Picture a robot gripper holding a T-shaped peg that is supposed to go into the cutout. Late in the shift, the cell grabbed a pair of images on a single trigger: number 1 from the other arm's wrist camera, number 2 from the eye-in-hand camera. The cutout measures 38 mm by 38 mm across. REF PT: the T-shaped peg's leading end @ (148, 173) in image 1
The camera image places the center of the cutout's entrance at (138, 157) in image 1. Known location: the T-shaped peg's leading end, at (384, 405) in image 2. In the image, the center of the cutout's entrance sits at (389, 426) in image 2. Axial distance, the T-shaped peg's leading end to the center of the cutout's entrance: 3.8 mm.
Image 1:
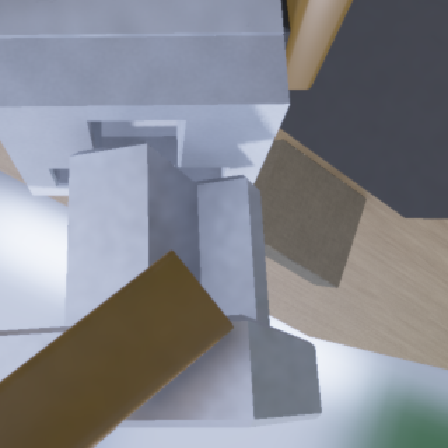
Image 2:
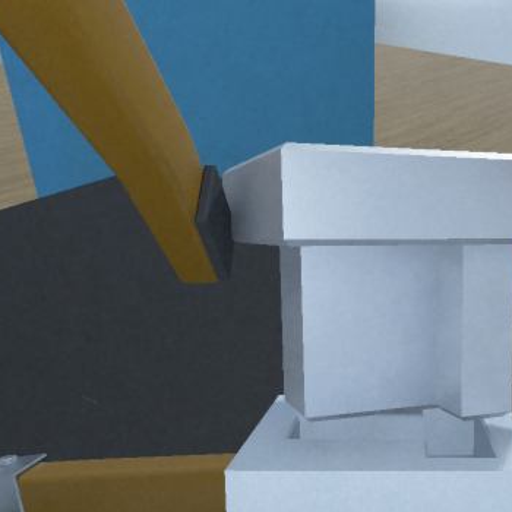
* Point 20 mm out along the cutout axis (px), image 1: (139, 253)
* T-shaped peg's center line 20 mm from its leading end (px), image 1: (149, 272)
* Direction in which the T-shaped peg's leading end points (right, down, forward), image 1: [-0.02, -0.94, 0.35]
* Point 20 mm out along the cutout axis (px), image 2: (389, 326)
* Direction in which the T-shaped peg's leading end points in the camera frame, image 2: [0.00, 0.99, 0.17]
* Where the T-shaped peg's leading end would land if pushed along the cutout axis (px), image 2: (384, 423)
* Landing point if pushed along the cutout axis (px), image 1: (148, 155)

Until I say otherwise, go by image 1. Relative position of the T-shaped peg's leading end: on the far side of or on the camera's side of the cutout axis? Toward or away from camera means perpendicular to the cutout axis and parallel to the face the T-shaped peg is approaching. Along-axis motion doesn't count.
Camera's side

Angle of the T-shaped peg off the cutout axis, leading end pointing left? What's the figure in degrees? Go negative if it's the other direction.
0

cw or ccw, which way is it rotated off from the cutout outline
ccw

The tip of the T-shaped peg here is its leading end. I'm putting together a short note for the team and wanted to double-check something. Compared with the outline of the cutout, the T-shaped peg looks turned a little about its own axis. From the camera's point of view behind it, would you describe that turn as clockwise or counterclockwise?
Counterclockwise

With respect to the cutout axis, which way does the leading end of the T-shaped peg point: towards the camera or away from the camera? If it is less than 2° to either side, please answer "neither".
neither
